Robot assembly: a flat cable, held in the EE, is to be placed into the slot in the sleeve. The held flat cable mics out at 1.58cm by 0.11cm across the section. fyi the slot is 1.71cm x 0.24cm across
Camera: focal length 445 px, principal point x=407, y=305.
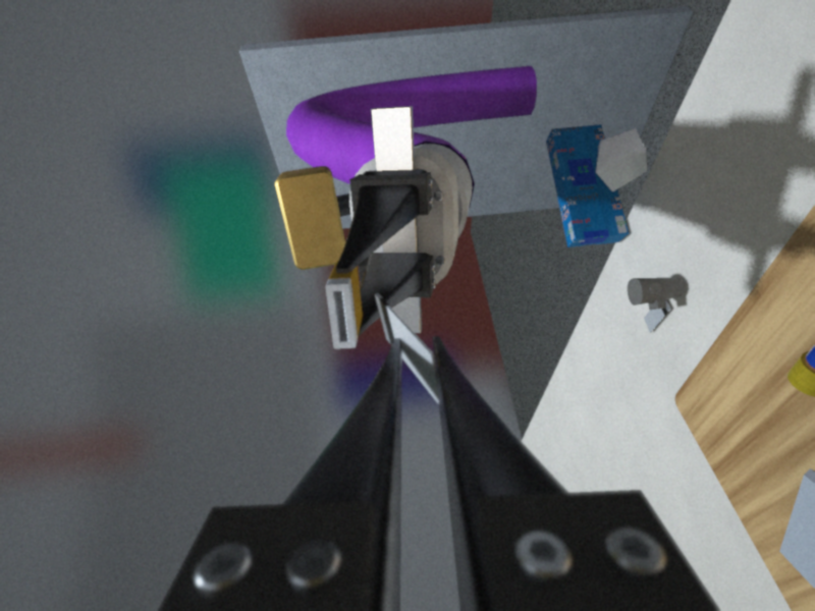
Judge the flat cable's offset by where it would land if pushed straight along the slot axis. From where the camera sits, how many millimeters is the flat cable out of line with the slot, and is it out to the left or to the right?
12.3 mm, to the right

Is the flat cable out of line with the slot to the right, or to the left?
right

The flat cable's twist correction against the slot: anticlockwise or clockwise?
The twist correction is clockwise.

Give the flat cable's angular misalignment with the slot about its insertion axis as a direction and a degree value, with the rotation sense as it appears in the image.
anticlockwise 9.2 deg

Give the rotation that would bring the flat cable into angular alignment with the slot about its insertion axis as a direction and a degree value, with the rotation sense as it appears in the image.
clockwise 9.2 deg

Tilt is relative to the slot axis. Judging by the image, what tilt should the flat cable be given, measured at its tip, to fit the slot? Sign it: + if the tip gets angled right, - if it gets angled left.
20.5°

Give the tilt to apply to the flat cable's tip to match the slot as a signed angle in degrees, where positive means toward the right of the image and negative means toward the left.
+20.5°

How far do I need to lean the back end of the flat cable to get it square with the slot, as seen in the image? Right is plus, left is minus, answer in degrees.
-20.5°

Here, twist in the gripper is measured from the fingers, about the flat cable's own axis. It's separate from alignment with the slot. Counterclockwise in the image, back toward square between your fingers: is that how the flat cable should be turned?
No

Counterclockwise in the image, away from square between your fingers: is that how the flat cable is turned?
Yes

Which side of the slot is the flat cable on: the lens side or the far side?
the lens side

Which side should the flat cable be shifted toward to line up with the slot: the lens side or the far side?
the far side

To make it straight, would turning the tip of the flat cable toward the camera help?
Yes

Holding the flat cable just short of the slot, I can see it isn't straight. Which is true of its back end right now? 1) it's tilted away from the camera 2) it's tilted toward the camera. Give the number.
2

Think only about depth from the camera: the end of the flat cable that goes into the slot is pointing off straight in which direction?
Away from the camera
